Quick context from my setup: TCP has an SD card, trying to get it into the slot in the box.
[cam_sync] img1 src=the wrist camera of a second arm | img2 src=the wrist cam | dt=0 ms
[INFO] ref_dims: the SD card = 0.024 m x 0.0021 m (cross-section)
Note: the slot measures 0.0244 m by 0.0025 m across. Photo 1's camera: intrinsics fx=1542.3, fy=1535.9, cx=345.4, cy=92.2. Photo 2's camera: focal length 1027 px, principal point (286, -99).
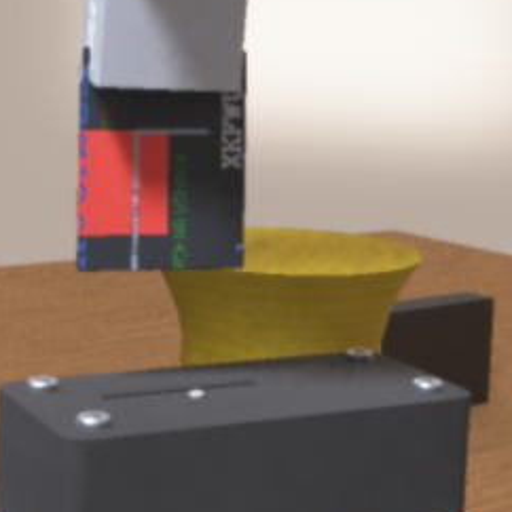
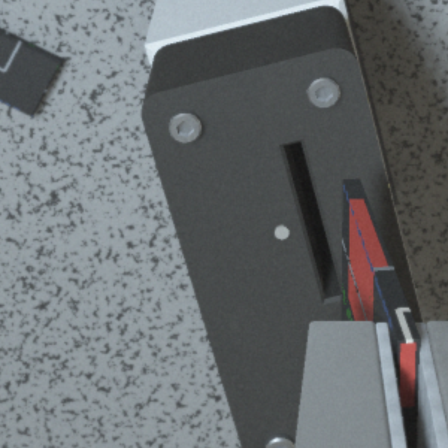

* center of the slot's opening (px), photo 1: (182, 387)
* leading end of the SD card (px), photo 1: (161, 269)
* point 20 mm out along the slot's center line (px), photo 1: (189, 250)
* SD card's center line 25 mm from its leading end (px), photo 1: (164, 96)
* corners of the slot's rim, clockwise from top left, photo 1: (99, 393), (254, 378), (261, 382), (106, 397)
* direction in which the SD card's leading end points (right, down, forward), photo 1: [-0.02, 1.00, 0.01]
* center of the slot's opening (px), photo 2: (313, 223)
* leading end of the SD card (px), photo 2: (350, 268)
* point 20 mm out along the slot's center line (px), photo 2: (324, 309)
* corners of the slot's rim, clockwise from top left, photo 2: (283, 147), (301, 143), (342, 296), (325, 300)
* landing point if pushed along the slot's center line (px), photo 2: (337, 201)
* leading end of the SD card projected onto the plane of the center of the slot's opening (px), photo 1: (156, 382)

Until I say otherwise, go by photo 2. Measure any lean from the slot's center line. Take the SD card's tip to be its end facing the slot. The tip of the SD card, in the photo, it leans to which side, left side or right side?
left

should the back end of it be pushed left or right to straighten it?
left

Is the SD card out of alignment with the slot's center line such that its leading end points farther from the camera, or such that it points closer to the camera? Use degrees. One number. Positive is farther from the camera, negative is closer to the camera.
0

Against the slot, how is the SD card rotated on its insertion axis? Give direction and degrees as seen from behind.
Clockwise 14°

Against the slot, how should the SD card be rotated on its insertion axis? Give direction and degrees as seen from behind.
Anticlockwise 14°

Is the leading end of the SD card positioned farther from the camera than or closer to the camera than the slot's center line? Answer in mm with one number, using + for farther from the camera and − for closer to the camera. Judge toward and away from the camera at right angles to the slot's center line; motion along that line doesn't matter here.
-2.8
